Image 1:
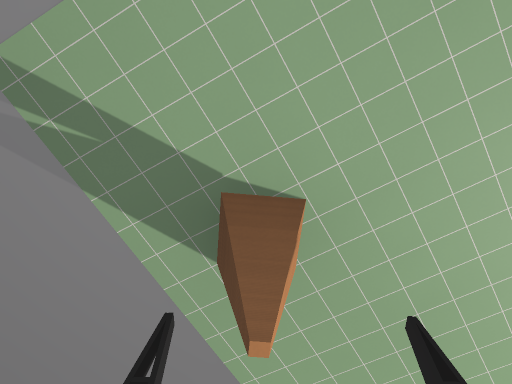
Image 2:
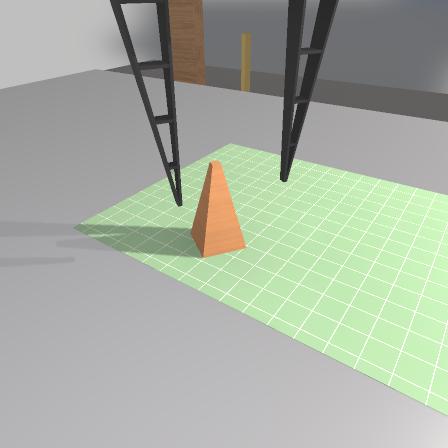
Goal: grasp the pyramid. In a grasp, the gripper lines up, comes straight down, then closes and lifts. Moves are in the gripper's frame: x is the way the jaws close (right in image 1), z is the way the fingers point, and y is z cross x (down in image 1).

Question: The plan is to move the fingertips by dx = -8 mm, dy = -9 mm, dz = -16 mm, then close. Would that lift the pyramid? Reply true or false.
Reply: true

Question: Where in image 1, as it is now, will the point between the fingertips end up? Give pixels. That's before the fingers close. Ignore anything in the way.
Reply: (263, 334)

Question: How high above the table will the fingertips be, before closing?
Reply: 54 mm
